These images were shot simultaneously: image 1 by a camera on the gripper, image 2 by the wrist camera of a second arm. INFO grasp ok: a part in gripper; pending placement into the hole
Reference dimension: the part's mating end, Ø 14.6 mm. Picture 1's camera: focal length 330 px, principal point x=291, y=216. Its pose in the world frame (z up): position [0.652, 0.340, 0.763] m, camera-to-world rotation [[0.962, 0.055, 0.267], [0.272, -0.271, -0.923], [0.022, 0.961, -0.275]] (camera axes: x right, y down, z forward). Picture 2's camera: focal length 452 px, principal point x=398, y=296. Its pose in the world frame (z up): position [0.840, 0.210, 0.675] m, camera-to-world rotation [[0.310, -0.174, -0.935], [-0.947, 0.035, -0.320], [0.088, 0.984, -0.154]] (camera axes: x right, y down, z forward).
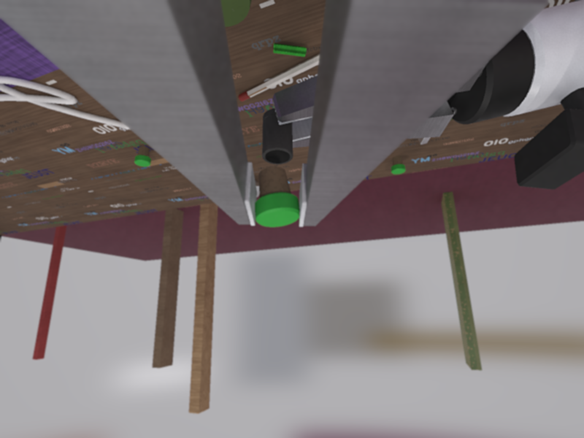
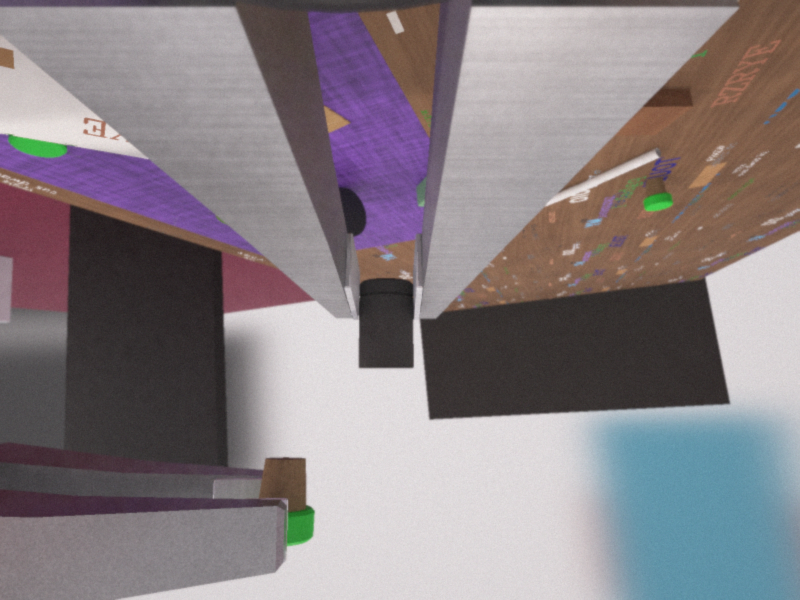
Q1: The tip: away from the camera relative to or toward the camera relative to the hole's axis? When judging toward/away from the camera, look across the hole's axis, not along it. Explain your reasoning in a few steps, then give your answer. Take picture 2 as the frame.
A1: Picture 2: tip at x=285, y=458, hole at x=386, y=368
Picture 1: tip at x=272, y=173, hole at x=277, y=157
Let g be the gap along the axis, d the offset away from picture 2's camera, and s the offset to the right in picture 2
s ≈ -31.8 mm
In picture 2 it looks 28.5 mm out along the axis: 1.0 g = 28.5
In picture 1 it looks -2.6 mm across the axis (right is positive): -1.0 d - 0.05 s = -2.6
Solving: g = 28.5 mm, d = 4.2 mm
=> away

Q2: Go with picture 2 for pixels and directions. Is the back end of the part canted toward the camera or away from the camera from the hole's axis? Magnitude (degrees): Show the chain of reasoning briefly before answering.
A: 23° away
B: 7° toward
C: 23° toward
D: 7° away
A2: Tip at x=285, y=458
10 mm back along its center line: x=283, y=492
If it were straight, that would be at x=284, y=491
The difference has a component of 1.2 px toward the camera
At about 0.93 px/mm, that's 1.2 / 0.93 = 1.3 mm
Its back end leans asin(1.3 / 10) = 7° that way, so its tip points away from the camera
=> B

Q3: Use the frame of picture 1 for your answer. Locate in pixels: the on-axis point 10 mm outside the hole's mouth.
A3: x=277, y=171

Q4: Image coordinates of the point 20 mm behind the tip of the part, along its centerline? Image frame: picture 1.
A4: x=277, y=212

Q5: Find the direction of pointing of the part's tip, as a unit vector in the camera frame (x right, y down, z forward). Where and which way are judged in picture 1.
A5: [-0.15, -0.92, 0.37]

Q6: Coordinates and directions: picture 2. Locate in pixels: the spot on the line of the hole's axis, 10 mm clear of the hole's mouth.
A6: x=385, y=399

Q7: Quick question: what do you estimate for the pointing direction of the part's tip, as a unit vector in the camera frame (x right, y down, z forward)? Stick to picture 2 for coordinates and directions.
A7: [0.01, -0.96, 0.28]

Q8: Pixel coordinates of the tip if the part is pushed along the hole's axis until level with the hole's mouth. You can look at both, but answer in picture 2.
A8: x=289, y=368

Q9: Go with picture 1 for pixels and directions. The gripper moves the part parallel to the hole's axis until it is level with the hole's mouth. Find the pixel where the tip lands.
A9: x=272, y=123
